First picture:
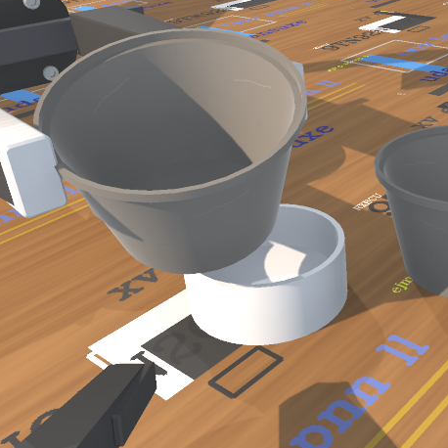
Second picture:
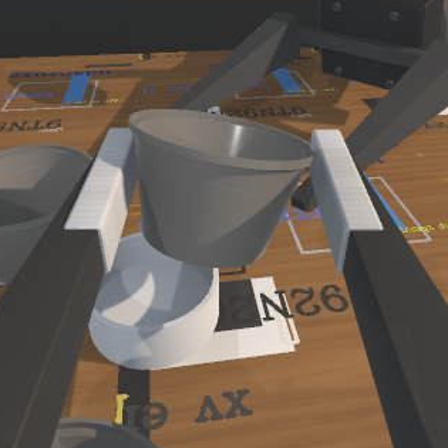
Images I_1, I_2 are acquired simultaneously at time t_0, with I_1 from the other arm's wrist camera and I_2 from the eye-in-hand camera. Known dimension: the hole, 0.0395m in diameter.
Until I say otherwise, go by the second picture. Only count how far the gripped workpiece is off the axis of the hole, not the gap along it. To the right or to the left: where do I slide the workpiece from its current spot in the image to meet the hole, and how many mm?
To the left, 16.9 mm

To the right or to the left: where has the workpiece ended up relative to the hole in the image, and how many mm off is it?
To the right, 16.9 mm

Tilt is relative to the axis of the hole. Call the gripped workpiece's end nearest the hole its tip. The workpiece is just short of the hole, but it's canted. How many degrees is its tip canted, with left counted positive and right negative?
+12°

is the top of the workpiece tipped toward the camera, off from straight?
no
